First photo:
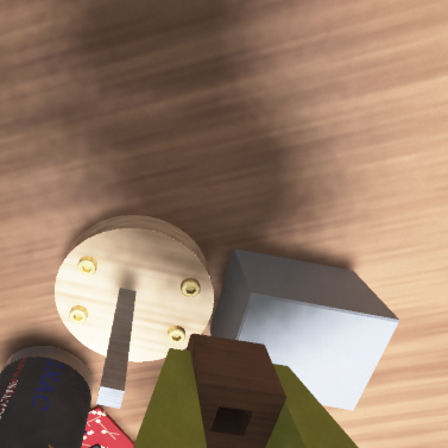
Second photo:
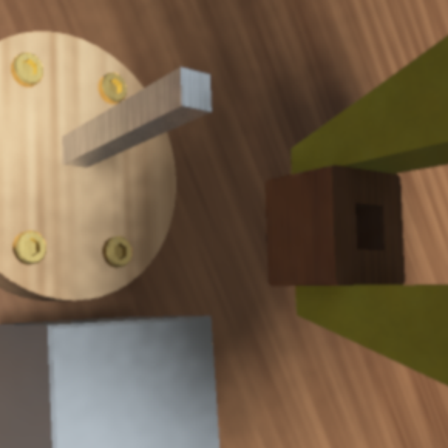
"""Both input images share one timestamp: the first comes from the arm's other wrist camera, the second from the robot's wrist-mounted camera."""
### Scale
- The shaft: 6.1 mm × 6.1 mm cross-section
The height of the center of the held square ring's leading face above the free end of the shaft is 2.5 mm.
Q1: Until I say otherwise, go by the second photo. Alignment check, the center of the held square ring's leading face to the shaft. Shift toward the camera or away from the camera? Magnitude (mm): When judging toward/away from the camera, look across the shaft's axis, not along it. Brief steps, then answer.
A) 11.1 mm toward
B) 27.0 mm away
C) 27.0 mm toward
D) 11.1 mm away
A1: The second photo: leading end at (300, 234), shaft at (196, 89)
The first photo: leading end at (218, 366), shaft at (110, 397)
Let g be the gap along the axis, d the offset away from the second photo's camera, and s the offset downward in the second photo
s ≈ 27.0 mm
In the second photo it looks 5.7 mm out along the axis: 0.75 g + 0.65 d - 0.13 s = 5.7
In the first photo it looks -8.5 mm out along the axis: 0.81 g - 0.57 d - 0.16 s = -8.5
Solving: g = 2.7 mm, d = 11.1 mm
So: A
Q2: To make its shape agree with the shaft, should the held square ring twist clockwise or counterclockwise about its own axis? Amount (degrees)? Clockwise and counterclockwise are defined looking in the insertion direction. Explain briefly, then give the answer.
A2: Across its leading end, its midline runs from (299, 183) to (302, 286)
Matched to the shaft, that would run from (299, 183) to (301, 286)
So it's rolled about 1° counterclockwise
So: 1 deg clockwise
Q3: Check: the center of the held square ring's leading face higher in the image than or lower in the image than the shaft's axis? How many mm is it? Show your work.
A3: Leading end at (300, 234), shaft at (196, 89)
Gap along the axis ≈ 2.5 mm
Pushed straight on, it lands at (287, 236)
Its miss has a component of 167.1 px down in the image
Scale that way ≈ 6.19 px/mm
Offset = 167.1 / 6.19 = 27.0 mm
So: 27.0 mm lower
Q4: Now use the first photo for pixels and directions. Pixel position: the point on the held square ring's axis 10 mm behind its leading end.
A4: (229, 413)
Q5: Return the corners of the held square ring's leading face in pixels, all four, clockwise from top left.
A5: (190, 331), (265, 343), (244, 399), (174, 389)
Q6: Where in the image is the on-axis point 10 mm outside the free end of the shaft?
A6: (103, 443)
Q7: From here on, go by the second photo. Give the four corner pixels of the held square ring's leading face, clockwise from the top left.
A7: (263, 179), (331, 187), (335, 285), (266, 286)
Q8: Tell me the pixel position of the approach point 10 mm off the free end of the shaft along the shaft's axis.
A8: (246, 63)
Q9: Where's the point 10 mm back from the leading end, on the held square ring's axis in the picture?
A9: (360, 228)
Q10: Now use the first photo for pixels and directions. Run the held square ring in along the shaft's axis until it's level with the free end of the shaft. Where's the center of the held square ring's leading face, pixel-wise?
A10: (216, 357)
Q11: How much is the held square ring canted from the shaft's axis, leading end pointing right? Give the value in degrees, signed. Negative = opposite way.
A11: -2
